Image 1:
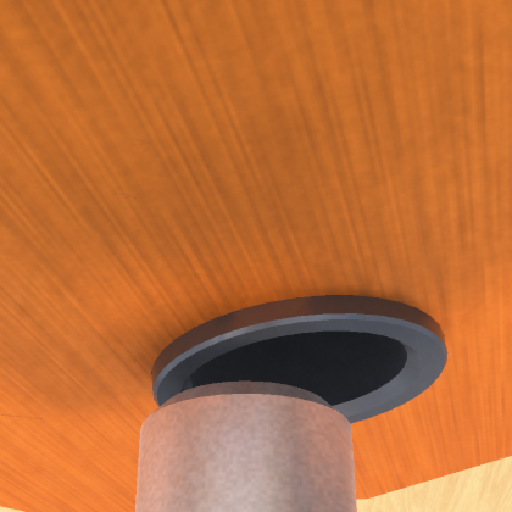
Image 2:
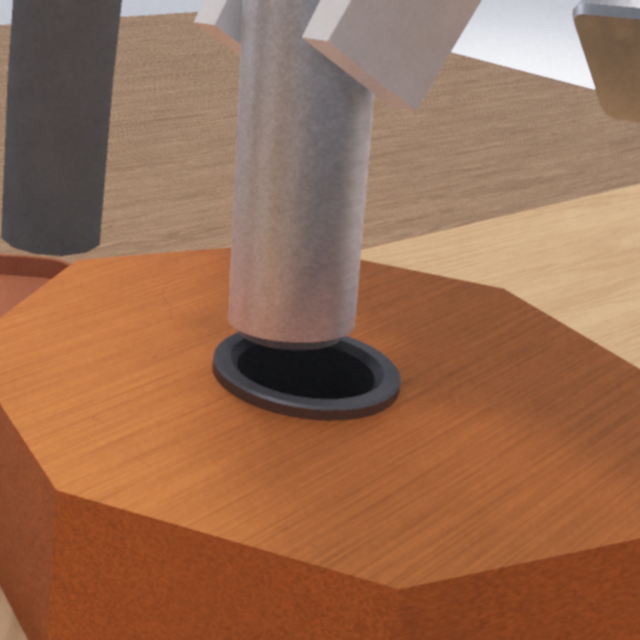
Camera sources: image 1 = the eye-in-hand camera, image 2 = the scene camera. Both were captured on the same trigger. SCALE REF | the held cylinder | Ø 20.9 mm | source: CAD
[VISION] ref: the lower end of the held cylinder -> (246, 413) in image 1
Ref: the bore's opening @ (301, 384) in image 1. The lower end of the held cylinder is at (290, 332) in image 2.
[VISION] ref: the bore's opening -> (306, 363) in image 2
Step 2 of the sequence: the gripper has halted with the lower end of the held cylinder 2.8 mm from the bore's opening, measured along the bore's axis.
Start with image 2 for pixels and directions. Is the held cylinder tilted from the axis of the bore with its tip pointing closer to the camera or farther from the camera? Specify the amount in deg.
5 deg closer
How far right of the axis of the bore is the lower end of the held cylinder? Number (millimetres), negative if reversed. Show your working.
Tip at (290, 332), bore at (306, 363)
Gap along the axis ≈ 2.8 mm
Pushed straight in, it lands at (288, 347)
Its miss has a component of 20.7 px left
Scale that way ≈ 6.09 px/mm
Offset = 20.7 / 6.09 = 3.4 mm
So: -3.4
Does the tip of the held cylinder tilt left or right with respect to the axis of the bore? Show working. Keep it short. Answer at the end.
Tip at (290, 332)
50 mm back along its center line: (310, 23)
If it were straight, that would be at (334, 28)
The difference has a component of 25.3 px left
At about 6.69 px/mm, that's 25.3 / 6.69 = 3.8 mm
Its tail end leans asin(3.8 / 50) = 4° that way, so its tip points right
So: Right
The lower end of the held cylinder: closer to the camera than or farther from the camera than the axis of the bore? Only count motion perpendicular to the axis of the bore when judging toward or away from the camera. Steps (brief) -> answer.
Image 2: tip at (290, 332), bore at (306, 363)
Image 1: tip at (246, 413), bore at (301, 384)
Let g be the gap along the axis, d the offset away from image 2's camera, and s the offset to the right in image 2
s ≈ -3.4 mm
In image 2 it looks 4.7 mm out along the axis: 0.91 g + 0.42 d = 4.7
In image 1 it looks 2.0 mm out along the axis: 0.93 g - 0.28 d - 0.24 s = 2.0
Solving: g = 2.8 mm, d = 5.1 mm
So: Farther
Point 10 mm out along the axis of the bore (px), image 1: (315, 481)
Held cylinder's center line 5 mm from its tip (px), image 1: (246, 463)
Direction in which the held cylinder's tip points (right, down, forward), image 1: [0.00, -0.82, 0.58]
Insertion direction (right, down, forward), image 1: [-0.11, -0.81, 0.57]
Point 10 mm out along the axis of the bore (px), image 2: (315, 307)
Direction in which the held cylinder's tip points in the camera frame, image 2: [-0.01, 0.94, 0.35]
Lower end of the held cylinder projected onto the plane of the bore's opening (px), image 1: (243, 387)
